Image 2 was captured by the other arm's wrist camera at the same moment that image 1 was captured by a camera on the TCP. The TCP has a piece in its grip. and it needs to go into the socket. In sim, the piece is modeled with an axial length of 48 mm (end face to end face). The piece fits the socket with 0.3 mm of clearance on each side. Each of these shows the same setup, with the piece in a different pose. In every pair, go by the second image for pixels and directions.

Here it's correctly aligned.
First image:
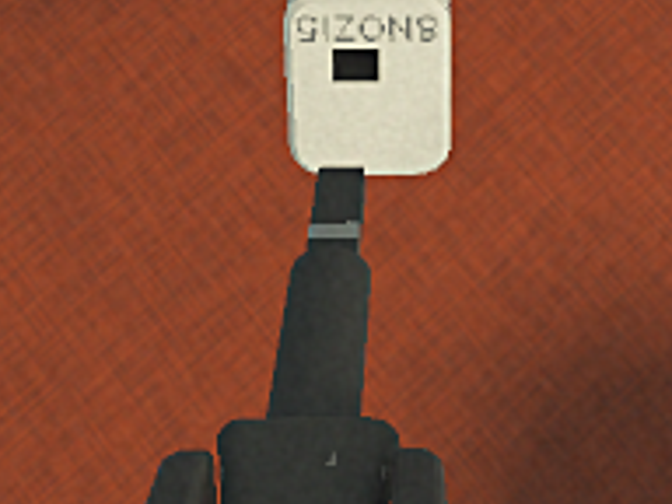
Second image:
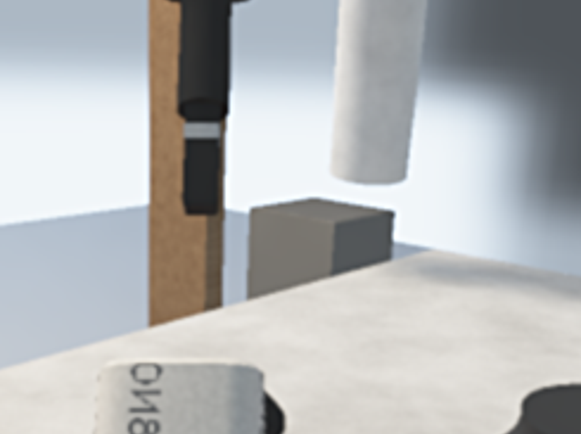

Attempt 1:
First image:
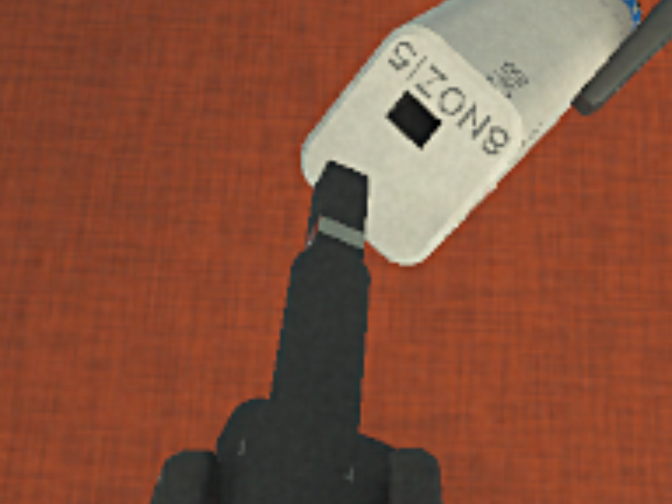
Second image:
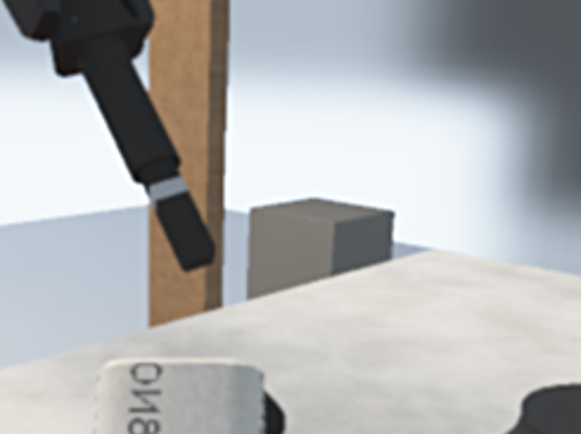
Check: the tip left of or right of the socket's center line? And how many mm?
Right, 0.2 mm
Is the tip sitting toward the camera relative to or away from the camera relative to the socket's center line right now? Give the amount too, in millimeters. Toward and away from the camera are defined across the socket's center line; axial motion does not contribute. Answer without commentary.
Away, 1.8 mm
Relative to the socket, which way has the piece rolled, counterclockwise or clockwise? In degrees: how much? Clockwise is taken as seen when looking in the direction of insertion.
Counterclockwise, 9.4°
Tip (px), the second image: (201, 263)
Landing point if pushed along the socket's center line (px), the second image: (197, 383)

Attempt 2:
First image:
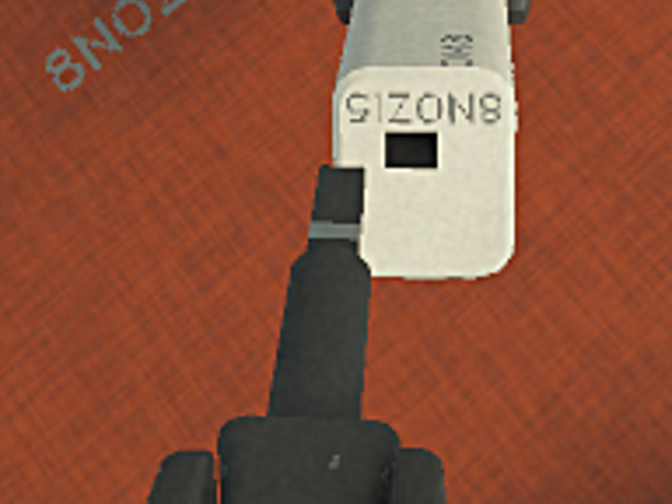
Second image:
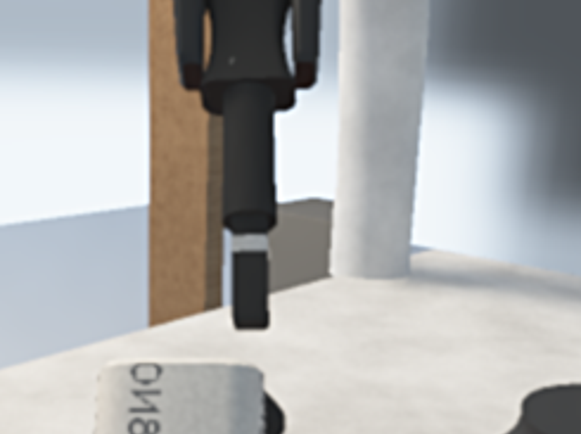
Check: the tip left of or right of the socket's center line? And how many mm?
Right, 5.7 mm
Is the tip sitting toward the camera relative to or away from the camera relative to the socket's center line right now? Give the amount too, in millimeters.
Toward, 0.6 mm
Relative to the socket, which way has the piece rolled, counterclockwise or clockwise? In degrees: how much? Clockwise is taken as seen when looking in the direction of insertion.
Clockwise, 2.8°
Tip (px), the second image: (250, 325)
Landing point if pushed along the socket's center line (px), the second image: (250, 378)

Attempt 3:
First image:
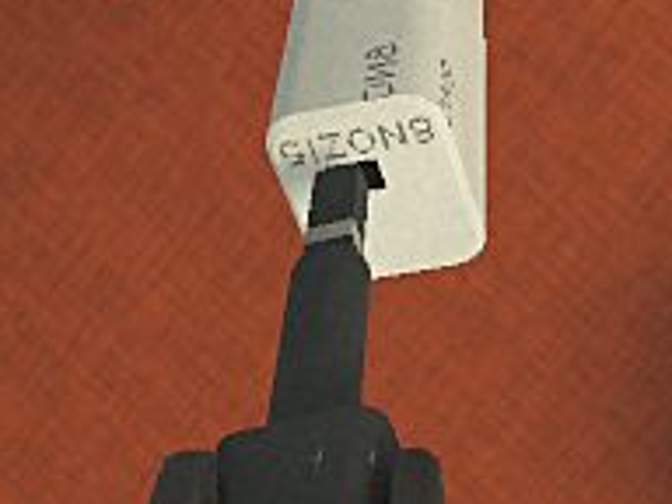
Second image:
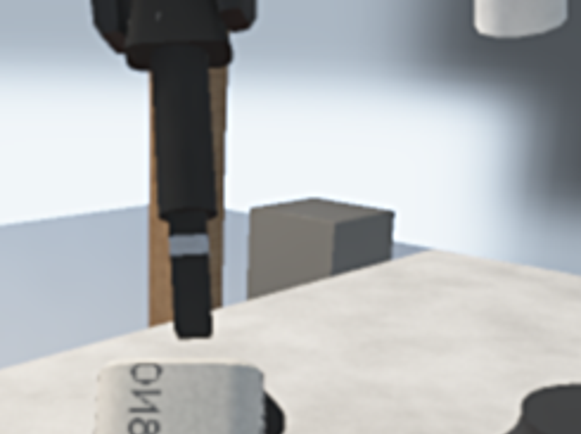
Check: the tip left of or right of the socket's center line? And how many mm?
Left, 0.3 mm
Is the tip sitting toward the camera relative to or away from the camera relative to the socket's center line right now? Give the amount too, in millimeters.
Toward, 3.3 mm
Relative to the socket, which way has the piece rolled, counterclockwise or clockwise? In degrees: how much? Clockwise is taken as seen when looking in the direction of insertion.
Counterclockwise, 1.4°
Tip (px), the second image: (194, 337)
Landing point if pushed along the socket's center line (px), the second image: (193, 369)
